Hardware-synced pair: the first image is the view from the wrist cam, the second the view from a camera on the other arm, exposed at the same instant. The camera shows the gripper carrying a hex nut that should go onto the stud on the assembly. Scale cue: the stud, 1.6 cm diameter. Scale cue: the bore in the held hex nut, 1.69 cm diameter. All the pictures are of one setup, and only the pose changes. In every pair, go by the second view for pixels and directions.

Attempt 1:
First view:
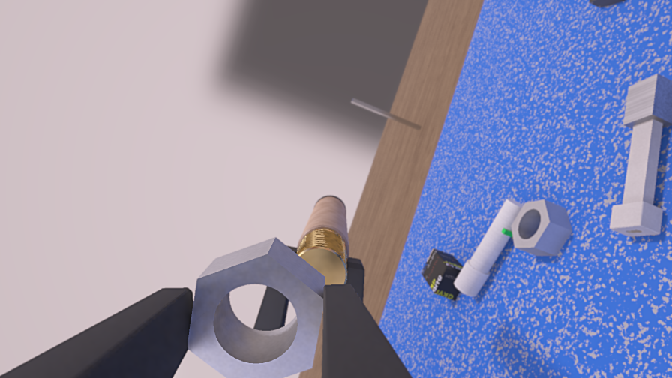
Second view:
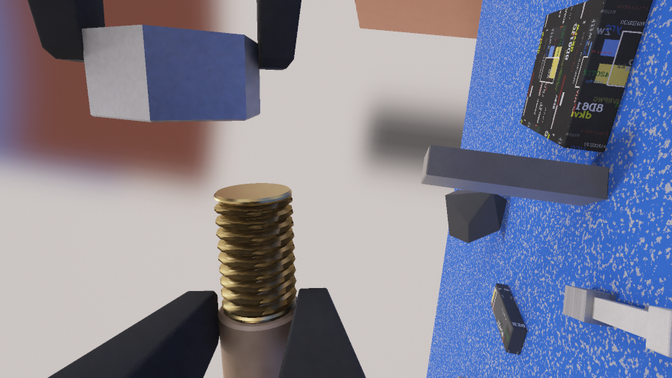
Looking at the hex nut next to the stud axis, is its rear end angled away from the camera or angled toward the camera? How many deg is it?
toward, 2 degrees
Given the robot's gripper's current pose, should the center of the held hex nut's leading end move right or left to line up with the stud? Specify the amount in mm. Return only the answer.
right, 11.7 mm
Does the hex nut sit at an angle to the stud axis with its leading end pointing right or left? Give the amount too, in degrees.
left, 2 degrees
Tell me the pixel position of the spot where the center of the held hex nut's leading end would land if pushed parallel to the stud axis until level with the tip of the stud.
[191, 194]
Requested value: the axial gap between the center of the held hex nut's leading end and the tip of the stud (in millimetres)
15.0 mm

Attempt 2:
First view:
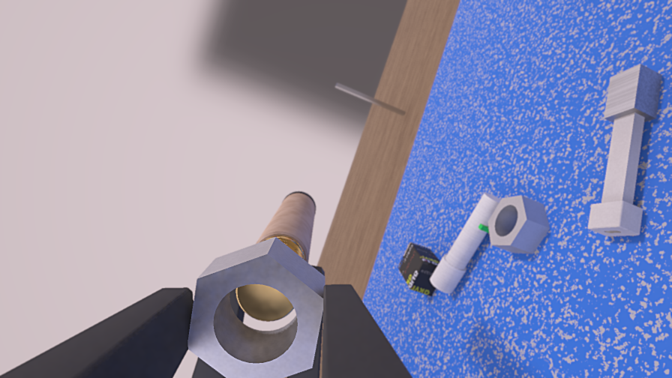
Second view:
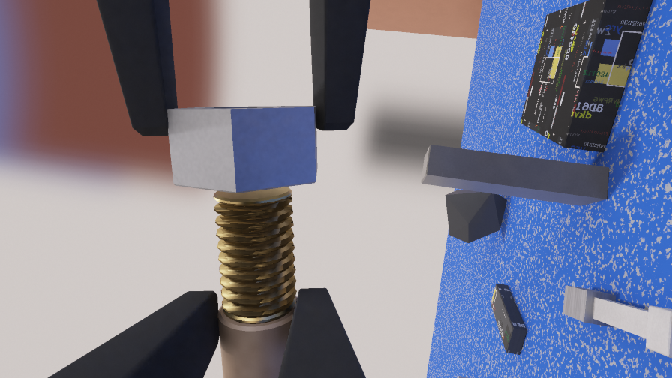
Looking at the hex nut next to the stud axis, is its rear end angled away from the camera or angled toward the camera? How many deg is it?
0 degrees
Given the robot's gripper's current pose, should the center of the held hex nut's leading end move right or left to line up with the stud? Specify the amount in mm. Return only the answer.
0.0 mm
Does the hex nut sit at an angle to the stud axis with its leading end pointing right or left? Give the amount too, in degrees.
0 degrees
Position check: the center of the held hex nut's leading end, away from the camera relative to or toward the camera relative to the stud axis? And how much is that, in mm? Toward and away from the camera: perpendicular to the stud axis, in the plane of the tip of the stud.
0.0 mm
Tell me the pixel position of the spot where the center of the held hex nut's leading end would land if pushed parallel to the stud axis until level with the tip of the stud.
[253, 190]
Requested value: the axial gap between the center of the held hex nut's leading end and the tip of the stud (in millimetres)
2.8 mm

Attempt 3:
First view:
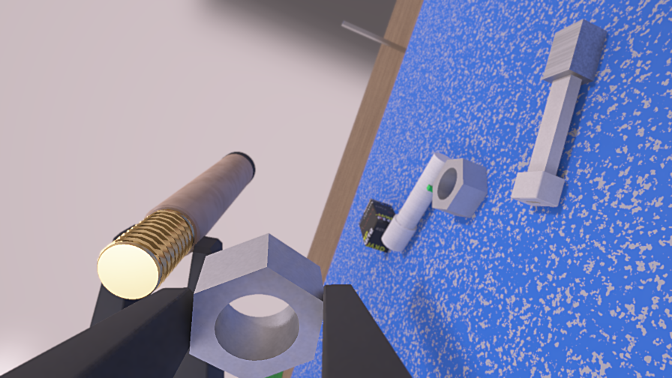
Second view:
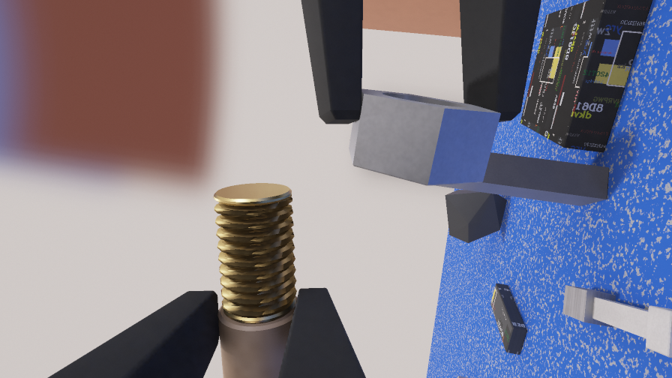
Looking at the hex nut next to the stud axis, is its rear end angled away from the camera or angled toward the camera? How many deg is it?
toward, 5 degrees
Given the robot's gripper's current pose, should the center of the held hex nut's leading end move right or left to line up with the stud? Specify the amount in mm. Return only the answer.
left, 32.4 mm
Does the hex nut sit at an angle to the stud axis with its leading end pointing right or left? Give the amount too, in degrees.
left, 9 degrees
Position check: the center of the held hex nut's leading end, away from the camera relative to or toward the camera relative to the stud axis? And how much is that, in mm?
away, 4.7 mm
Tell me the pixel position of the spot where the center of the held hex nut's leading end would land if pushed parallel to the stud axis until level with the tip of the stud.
[410, 183]
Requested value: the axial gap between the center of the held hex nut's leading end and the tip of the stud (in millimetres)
3.9 mm

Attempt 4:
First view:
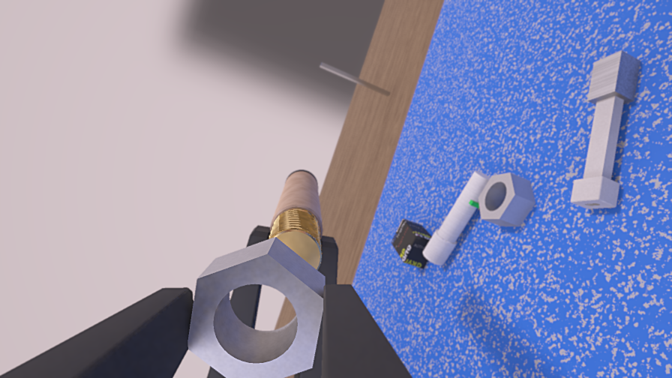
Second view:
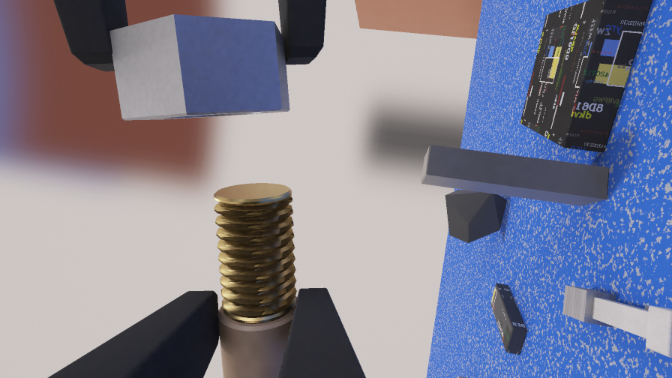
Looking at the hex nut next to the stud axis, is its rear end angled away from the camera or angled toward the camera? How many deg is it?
away, 3 degrees
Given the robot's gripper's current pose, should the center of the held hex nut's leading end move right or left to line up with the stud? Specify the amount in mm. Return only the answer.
right, 6.1 mm
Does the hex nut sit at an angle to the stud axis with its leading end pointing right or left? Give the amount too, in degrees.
right, 2 degrees
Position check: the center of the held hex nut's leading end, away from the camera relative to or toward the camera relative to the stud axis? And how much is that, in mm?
toward, 3.9 mm
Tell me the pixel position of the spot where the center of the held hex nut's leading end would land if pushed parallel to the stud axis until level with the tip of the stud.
[221, 197]
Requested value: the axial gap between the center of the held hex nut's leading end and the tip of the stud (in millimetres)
15.1 mm

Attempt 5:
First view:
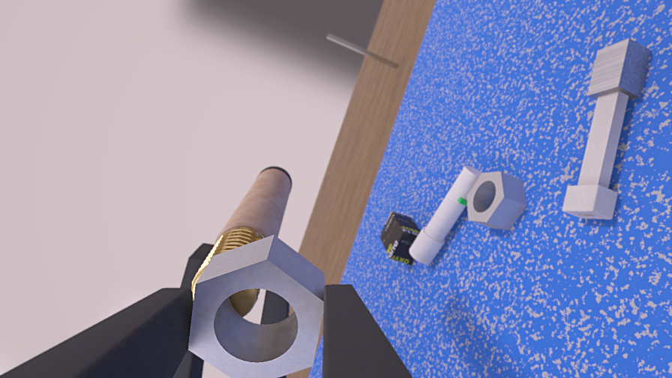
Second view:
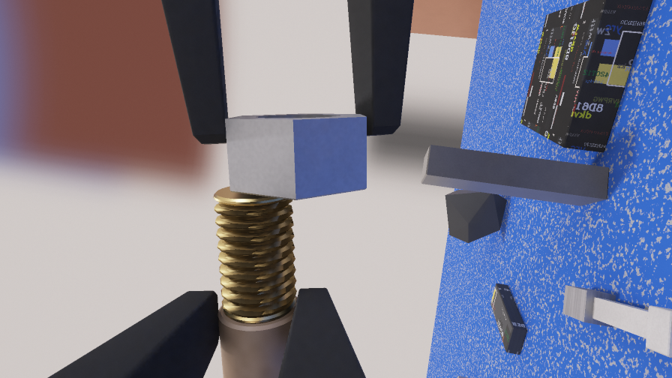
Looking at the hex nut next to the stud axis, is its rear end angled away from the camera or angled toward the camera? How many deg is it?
0 degrees
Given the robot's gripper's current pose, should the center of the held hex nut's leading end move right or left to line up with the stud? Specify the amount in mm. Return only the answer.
left, 9.7 mm
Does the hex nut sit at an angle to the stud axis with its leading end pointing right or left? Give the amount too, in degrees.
0 degrees
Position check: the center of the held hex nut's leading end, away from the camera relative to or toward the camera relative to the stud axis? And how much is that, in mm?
away, 1.2 mm
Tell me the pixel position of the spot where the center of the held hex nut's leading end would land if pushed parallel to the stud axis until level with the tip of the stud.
[301, 187]
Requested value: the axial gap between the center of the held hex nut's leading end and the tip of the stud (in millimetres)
0.8 mm

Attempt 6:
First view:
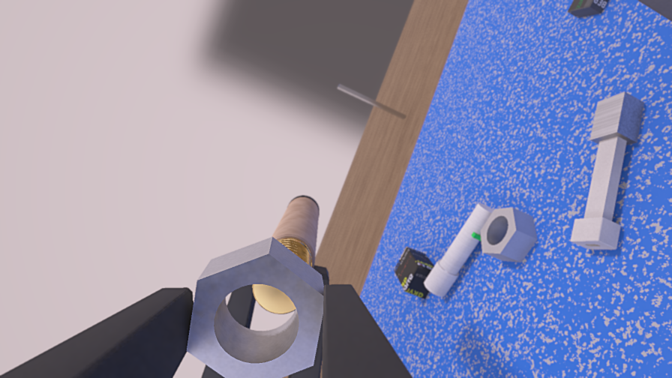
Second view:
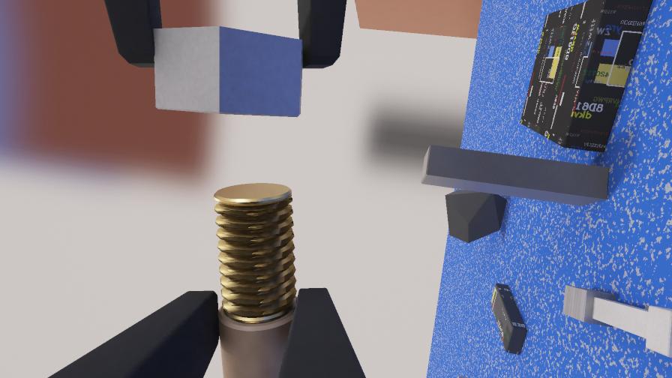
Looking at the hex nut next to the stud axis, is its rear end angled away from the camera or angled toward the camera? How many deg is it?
0 degrees
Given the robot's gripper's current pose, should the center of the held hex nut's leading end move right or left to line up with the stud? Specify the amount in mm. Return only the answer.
right, 2.5 mm
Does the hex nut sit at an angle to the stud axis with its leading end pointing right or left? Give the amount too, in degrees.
left, 4 degrees
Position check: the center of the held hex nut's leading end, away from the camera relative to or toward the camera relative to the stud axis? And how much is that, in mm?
away, 4.0 mm
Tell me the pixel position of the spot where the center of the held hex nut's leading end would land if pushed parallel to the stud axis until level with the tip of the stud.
[240, 187]
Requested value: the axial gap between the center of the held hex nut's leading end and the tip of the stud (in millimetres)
15.3 mm
